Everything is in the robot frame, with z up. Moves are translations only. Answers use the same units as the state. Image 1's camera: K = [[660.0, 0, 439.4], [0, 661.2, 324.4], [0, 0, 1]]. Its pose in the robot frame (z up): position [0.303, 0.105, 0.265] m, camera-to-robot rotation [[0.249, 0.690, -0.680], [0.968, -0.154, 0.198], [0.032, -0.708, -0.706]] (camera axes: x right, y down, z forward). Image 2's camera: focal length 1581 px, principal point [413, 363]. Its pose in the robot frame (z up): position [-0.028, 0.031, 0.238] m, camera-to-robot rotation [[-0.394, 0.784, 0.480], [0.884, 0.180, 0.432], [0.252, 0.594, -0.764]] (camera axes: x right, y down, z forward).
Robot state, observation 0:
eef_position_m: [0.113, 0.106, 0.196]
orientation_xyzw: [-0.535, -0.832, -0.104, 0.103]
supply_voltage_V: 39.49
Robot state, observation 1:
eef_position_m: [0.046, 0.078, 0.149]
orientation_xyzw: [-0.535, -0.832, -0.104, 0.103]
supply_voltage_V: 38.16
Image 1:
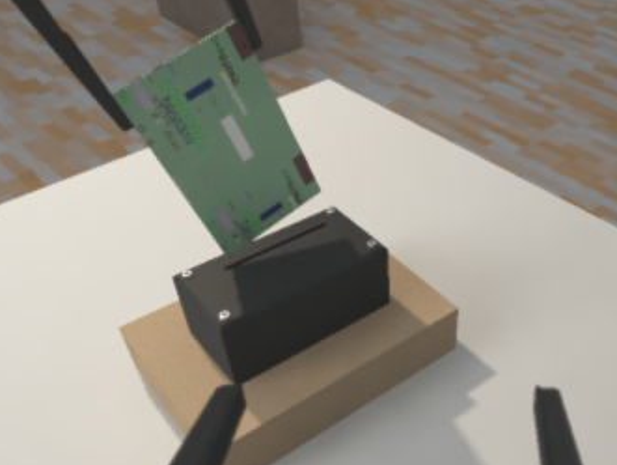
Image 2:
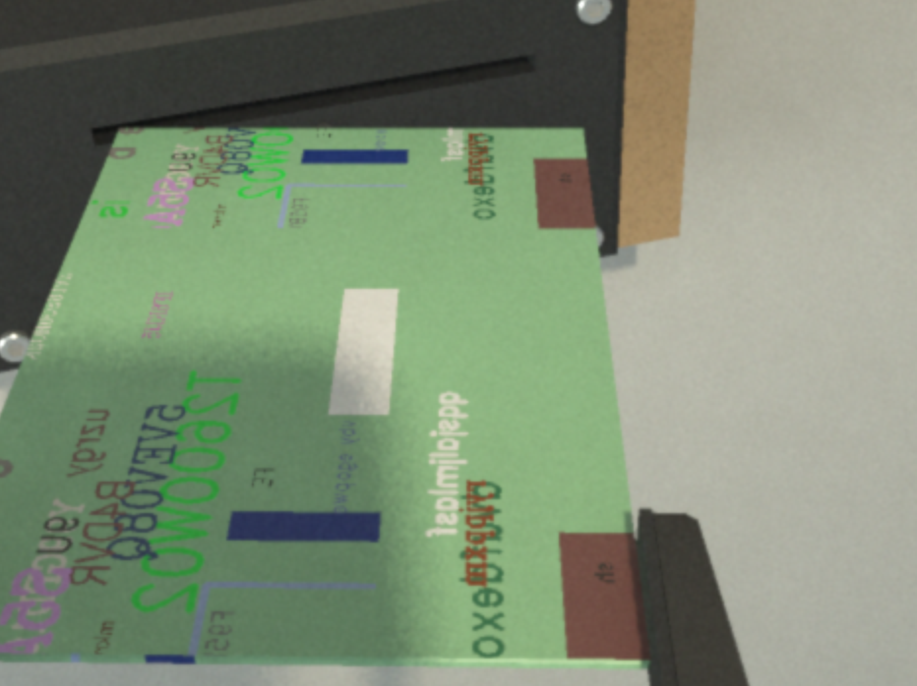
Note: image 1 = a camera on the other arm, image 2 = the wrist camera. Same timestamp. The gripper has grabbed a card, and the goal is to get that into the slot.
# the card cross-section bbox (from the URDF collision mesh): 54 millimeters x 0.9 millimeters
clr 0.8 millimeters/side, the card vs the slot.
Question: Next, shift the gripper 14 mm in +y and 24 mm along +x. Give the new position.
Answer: [0.070, 0.092, 0.149]
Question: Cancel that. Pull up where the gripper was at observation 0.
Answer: [0.113, 0.106, 0.196]
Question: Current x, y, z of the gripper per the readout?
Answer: [0.046, 0.078, 0.149]
